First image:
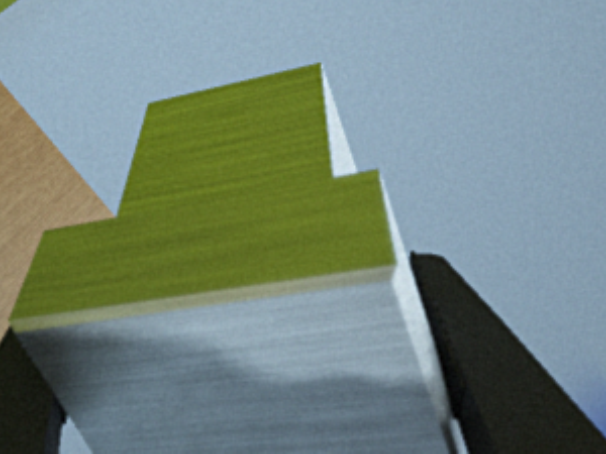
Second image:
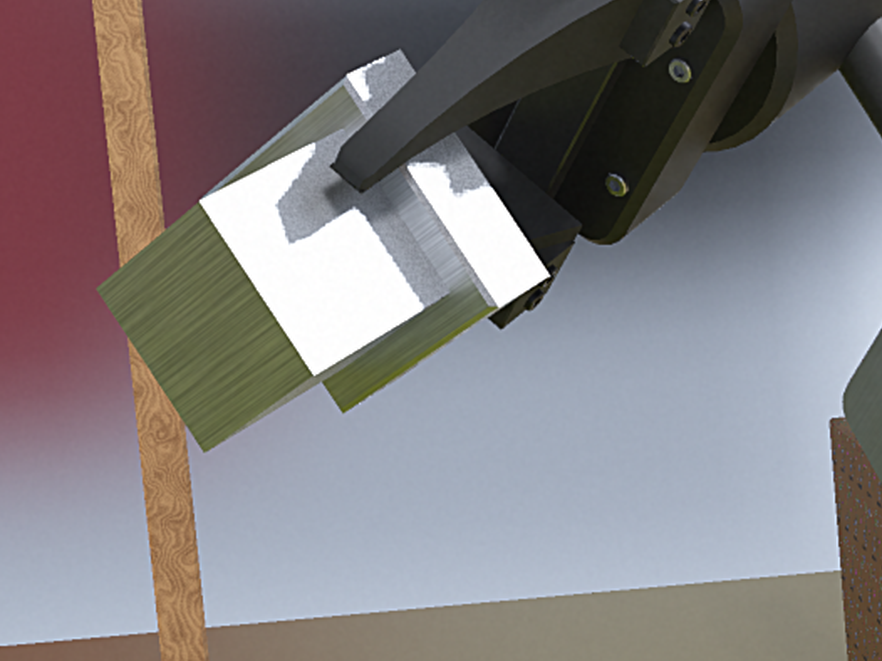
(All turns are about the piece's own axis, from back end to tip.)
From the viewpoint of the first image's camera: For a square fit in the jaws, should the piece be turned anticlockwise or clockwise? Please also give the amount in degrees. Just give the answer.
Clockwise, 18°
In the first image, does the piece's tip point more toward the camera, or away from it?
Away
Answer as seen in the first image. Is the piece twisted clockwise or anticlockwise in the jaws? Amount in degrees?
Anticlockwise, 18°
